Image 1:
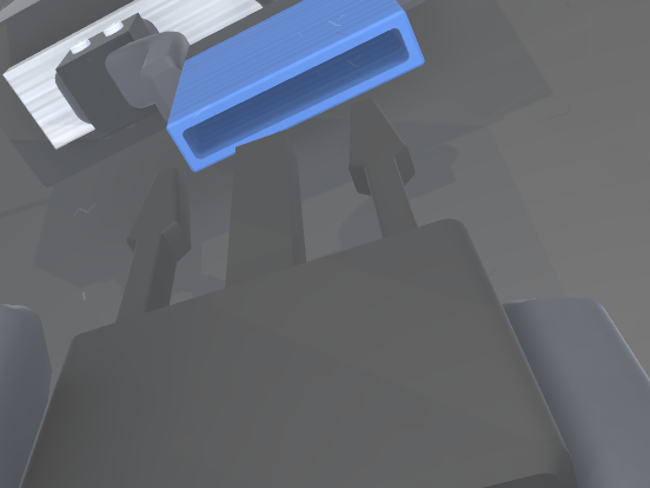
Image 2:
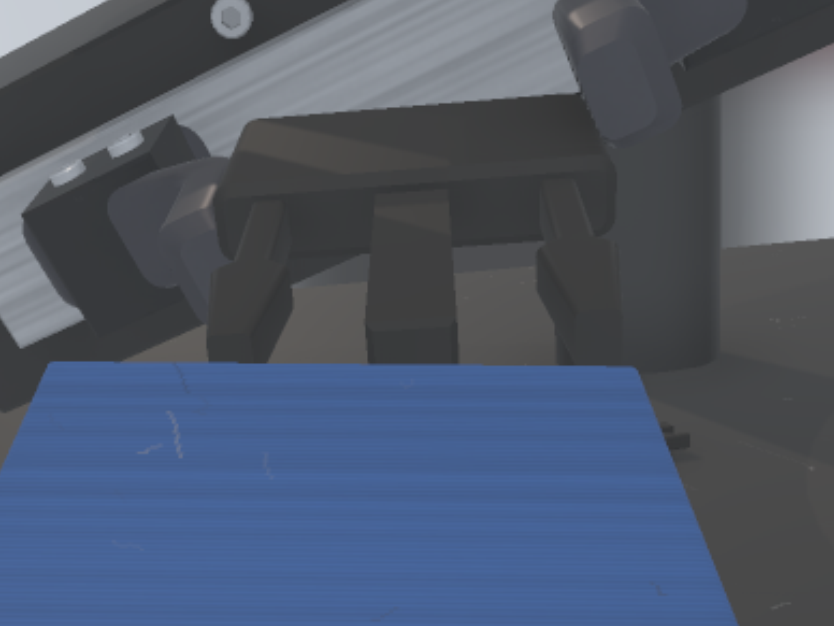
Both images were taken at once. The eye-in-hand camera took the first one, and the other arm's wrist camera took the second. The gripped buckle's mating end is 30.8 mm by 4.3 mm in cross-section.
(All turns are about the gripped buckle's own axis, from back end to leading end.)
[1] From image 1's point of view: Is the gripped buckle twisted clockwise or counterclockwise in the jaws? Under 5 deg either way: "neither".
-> Counterclockwise
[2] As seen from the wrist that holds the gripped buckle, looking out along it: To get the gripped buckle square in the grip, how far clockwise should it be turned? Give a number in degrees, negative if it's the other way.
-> 21
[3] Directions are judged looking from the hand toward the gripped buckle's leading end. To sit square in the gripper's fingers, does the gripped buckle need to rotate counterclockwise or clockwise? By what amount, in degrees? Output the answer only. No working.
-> 21 deg clockwise
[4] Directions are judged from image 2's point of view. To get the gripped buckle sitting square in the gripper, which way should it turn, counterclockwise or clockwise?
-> Counterclockwise
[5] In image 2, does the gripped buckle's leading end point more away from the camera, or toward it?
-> Toward
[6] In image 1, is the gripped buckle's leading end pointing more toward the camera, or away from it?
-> Away
